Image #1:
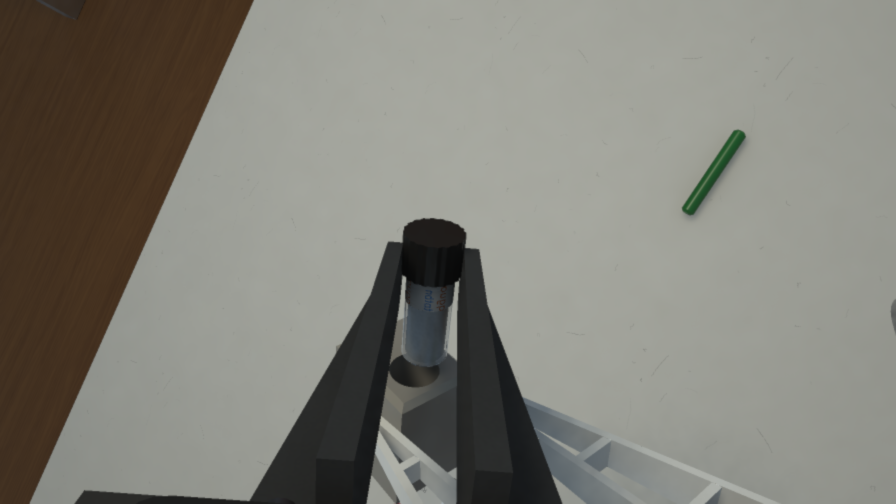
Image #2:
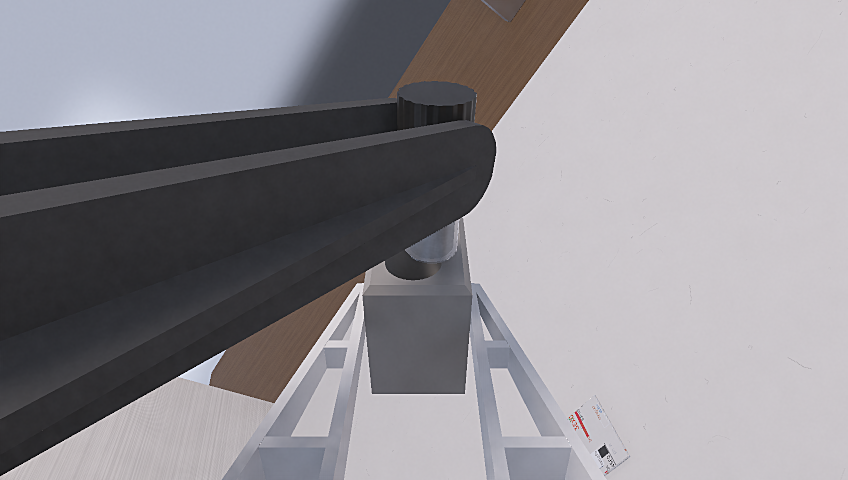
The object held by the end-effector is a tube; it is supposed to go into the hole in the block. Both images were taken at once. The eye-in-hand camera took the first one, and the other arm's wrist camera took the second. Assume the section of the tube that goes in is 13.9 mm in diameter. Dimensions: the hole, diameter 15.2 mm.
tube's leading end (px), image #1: (424, 353)
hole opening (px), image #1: (414, 369)
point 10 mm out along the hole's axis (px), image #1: (416, 343)
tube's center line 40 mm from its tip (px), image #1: (434, 237)
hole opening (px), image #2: (413, 261)
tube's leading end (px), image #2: (430, 249)
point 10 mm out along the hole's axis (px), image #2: (412, 230)
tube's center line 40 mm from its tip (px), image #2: (436, 99)
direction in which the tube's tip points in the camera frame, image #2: [-0.03, 0.83, 0.56]
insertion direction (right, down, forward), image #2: [0.00, 0.81, 0.58]
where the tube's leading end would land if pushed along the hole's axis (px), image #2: (430, 258)
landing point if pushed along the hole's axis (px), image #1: (423, 361)
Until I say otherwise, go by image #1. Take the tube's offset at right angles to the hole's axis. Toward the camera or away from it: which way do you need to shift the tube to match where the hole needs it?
Toward
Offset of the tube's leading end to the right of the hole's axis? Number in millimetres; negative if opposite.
2.5
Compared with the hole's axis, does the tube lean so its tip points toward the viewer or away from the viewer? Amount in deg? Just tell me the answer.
toward, 2°
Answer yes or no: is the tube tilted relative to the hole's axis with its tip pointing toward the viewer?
yes
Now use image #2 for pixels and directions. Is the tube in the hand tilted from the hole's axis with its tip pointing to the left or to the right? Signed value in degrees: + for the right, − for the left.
-1
